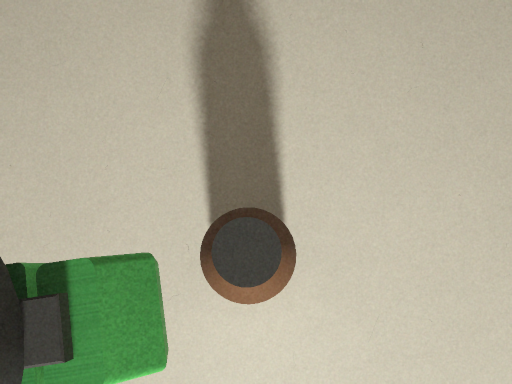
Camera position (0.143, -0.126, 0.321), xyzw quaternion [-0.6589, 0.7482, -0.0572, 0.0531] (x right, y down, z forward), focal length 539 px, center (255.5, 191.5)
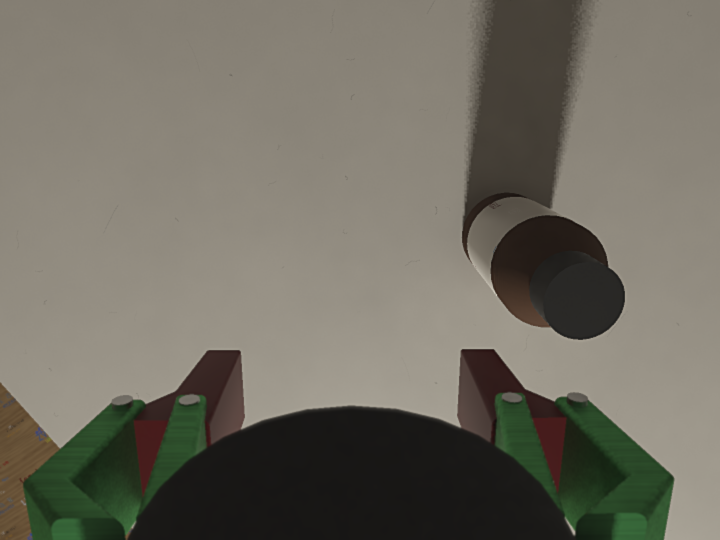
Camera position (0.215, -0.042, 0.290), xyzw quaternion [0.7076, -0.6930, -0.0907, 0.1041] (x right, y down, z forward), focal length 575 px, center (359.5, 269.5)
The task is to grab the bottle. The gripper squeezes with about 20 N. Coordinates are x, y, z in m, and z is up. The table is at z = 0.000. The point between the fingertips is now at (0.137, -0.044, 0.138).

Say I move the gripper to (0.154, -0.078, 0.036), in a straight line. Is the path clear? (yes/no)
no

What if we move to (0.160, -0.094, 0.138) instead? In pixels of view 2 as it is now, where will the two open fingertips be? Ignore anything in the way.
(419, 312) and (641, 311)

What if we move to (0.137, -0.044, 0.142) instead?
(240, 391) and (461, 390)

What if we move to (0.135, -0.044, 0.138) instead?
(243, 392) and (458, 391)
